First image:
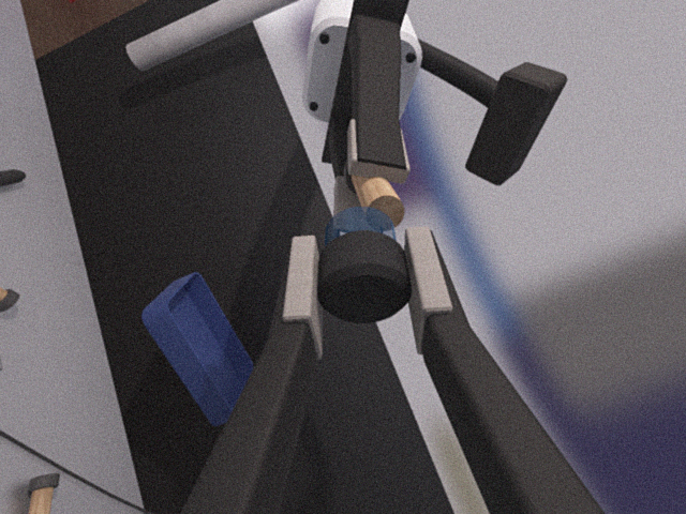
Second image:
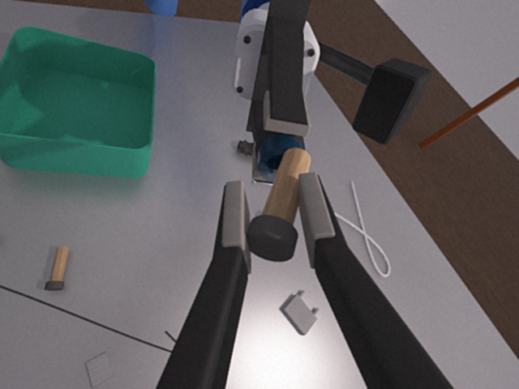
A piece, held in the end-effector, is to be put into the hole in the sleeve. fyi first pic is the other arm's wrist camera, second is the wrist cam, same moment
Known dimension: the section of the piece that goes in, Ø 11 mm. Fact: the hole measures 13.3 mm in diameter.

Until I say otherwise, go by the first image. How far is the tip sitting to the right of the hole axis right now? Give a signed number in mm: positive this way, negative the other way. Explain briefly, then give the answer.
Tip at (385, 213), hole at (359, 233)
Gap along the axis ≈ 2.6 mm
Pushed straight in, it lands at (386, 219)
Its miss has a component of 28.1 px right
Scale that way ≈ 3.56 px/mm
Offset = 28.1 / 3.56 = 7.9 mm
So: 7.9
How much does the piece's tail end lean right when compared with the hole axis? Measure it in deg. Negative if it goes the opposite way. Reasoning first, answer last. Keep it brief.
Tip at (385, 213)
30 mm back along its center line: (368, 181)
If it were straight, that would be at (376, 158)
The difference has a component of 10.0 px left
At about 2.88 px/mm, that's 10.0 / 2.88 = 3.5 mm
Its tail end leans asin(3.5 / 30) = 7° that way, so its tip points right
So: -7
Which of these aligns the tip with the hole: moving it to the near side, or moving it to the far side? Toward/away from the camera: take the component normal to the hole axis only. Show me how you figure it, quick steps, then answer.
The first image: tip at (385, 213), hole at (359, 233)
The second image: tip at (297, 158), hole at (281, 167)
Let g be the gap along the axis, d the offset away from the first image's camera, and s the offset to the right in the first image
s ≈ 7.9 mm
In the first image it looks 5.1 mm out along the axis: 0.68 g - 0.73 d + 0.04 s = 5.1
In the second image it looks 6.6 mm across the axis (right is positive): -0.93 d + 0.36 s = 6.6
Solving: g = 2.7 mm, d = -4.0 mm
So: far side
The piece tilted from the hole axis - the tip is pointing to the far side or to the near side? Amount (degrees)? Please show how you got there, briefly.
Tip at (385, 213)
30 mm back along its center line: (368, 181)
If it were straight, that would be at (376, 158)
The difference has a component of 19.3 px to the far side
At about 2.45 px/mm, that's 19.3 / 2.45 = 7.9 mm
Its tail end leans asin(7.9 / 30) = 15° that way, so its tip points to the near side
So: near side, 15°
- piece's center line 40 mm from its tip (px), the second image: (270, 241)
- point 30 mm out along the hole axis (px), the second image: (284, 222)
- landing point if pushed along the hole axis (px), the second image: (296, 155)
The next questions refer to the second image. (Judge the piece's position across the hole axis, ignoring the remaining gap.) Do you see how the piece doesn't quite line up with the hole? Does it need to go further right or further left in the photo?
It needs to go further left.
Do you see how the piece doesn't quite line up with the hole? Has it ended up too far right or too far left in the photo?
It's ended up too far right.
